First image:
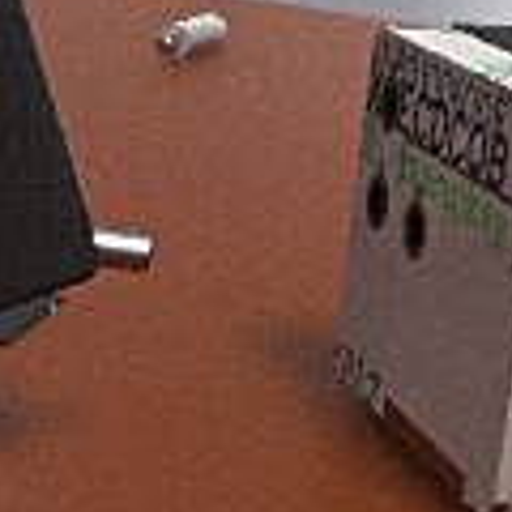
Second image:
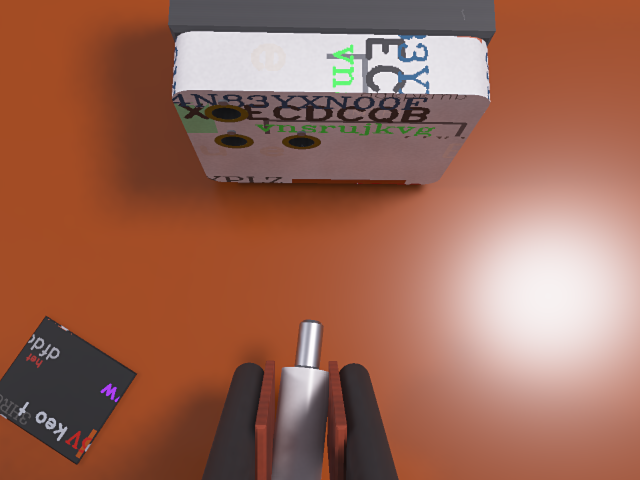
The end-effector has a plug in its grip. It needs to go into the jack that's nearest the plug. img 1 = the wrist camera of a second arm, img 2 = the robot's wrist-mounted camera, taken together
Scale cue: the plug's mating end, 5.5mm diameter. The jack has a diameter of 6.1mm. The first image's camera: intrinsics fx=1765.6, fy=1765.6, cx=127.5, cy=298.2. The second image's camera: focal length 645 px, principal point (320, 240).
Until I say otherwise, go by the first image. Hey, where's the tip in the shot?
(149, 255)

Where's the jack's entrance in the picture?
(414, 229)

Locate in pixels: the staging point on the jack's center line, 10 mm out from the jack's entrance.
(351, 228)

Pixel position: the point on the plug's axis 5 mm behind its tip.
(115, 250)

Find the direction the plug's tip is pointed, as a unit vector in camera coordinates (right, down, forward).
[0.98, 0.13, 0.18]

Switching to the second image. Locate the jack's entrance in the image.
(301, 142)

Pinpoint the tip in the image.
(312, 321)

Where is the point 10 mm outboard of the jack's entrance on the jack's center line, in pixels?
(301, 183)

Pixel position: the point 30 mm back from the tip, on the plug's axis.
(296, 462)

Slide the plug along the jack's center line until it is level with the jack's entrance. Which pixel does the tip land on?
(313, 148)

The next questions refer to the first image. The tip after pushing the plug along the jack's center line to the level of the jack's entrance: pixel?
(418, 258)

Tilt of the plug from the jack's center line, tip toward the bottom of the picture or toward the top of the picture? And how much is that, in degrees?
Down, 7.1 degrees

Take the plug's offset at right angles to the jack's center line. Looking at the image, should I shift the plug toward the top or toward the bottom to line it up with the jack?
Shift it toward the top of the image.

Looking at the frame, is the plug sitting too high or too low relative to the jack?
Too low

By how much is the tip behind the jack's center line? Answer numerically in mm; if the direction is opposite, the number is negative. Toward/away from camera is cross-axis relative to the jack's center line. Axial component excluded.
-1.6

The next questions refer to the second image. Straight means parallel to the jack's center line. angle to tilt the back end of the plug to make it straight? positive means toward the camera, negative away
-5.8°

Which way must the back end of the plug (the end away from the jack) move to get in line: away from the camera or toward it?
Away from the camera
